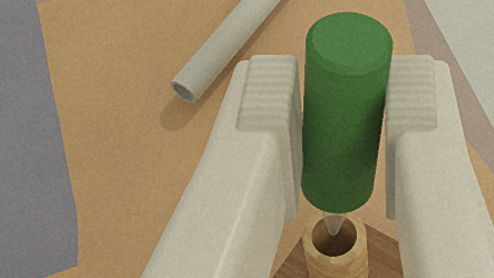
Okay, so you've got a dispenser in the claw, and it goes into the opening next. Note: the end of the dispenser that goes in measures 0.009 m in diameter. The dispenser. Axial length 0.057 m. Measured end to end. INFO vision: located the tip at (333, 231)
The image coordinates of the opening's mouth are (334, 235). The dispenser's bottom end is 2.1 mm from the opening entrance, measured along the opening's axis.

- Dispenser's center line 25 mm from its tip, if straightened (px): (325, 171)
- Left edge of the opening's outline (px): (311, 238)
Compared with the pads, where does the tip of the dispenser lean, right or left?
Left
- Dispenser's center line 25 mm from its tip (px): (339, 158)
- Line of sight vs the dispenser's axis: 32.2 degrees
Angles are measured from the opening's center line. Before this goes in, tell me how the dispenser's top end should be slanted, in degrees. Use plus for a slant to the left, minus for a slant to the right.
+6.6°
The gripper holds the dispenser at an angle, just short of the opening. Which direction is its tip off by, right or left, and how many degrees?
Left, 6.6 degrees
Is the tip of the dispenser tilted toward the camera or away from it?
toward
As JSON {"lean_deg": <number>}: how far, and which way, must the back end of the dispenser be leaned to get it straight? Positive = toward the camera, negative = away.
{"lean_deg": 5.6}
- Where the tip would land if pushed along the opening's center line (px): (333, 236)
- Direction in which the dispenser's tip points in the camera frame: [-0.10, 0.66, 0.74]
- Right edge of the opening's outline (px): (356, 232)
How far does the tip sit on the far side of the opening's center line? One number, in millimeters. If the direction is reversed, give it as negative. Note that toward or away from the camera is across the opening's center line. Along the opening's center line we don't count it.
-0.1
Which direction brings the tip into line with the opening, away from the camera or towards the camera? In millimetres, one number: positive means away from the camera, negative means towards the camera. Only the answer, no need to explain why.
0.1
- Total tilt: 8.6 degrees
